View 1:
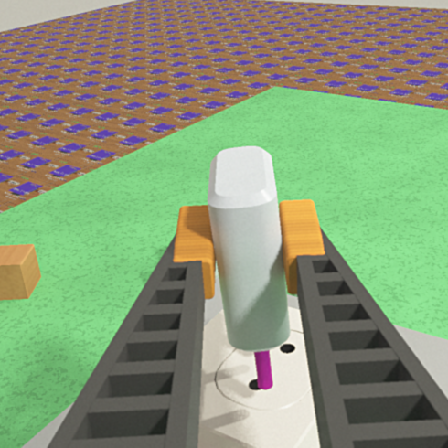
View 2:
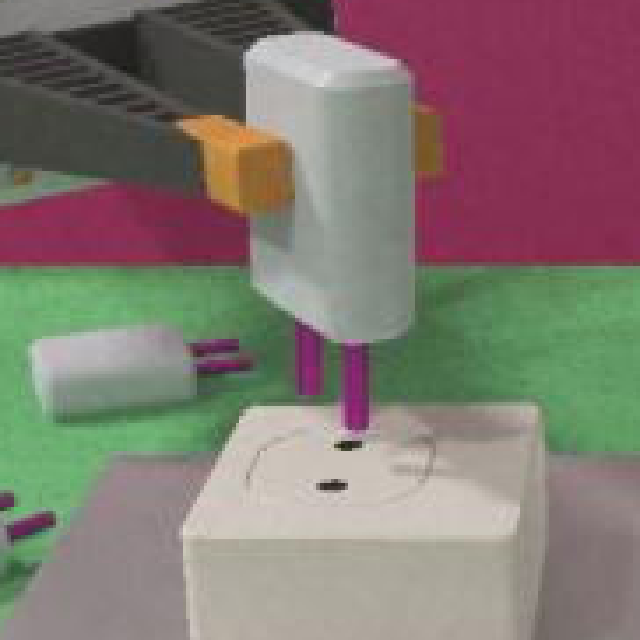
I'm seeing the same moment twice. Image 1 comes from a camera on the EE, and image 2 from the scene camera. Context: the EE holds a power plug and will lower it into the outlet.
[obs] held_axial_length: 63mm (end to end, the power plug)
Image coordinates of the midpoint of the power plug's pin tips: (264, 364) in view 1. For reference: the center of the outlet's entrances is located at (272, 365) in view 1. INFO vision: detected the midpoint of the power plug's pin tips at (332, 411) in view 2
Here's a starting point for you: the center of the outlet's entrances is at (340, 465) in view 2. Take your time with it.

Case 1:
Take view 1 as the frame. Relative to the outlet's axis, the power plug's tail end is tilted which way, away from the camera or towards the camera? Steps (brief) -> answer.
Tip at (264, 364)
50 mm back along its center line: (245, 213)
If it were straight, that would be at (253, 214)
The difference has a component of 2.5 px away from the camera
At about 1.7 px/mm, that's 2.5 / 1.7 = 1.5 mm
Its tail end leans asin(1.5 / 50) = 2° that way, so its tip points towards the camera
So: away
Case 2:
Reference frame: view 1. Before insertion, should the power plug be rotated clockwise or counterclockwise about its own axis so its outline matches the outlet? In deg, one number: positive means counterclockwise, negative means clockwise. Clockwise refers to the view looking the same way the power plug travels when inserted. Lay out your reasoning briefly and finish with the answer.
Across its tip, its midline runs from (257, 365) to (271, 364)
Matched to the outlet, that would run from (258, 363) to (270, 366)
So it's rolled about 33° counterclockwise
So: -33
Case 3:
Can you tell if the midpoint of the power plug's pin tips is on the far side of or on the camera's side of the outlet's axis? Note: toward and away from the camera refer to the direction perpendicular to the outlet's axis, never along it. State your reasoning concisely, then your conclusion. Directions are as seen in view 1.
View 1: tip at (264, 364), outlet at (272, 365)
View 2: tip at (332, 411), outlet at (340, 465)
Let g be the gap along the axis, d the offset away from view 1's camera, and s the offset to the right in view 1
s ≈ -2.5 mm
In view 1 it looks 0.4 mm out along the axis: 0.77 g + 0.64 d = 0.4
In view 2 it looks 9.3 mm out along the axis: 0.93 g - 0.33 d - 0.14 s = 9.3
Solving: g = 6.9 mm, d = -7.7 mm
So: camera's side
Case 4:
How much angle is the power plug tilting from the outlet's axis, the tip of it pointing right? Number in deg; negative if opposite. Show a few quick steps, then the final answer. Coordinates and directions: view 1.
Tip at (264, 364)
50 mm back along its center line: (245, 213)
If it were straight, that would be at (253, 214)
The difference has a component of 7.2 px left
At about 3.75 px/mm, that's 7.2 / 3.75 = 1.9 mm
Its tail end leans asin(1.9 / 50) = 2° that way, so its tip points right
So: 2
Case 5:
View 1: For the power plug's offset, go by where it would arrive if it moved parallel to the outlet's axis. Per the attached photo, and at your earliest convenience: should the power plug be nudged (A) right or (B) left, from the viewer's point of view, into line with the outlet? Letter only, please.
A
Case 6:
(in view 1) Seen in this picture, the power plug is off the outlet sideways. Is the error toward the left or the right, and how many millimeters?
Toward the left, 2.5 mm
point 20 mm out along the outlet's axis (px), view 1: (269, 312)
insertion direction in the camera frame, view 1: [0.07, 0.91, 0.41]
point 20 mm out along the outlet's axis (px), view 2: (333, 353)
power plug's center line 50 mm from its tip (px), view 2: (327, 127)
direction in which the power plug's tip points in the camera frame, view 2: [0.05, 0.95, 0.30]
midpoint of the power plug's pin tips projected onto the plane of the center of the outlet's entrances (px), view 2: (335, 448)
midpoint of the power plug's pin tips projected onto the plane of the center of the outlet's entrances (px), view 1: (265, 383)
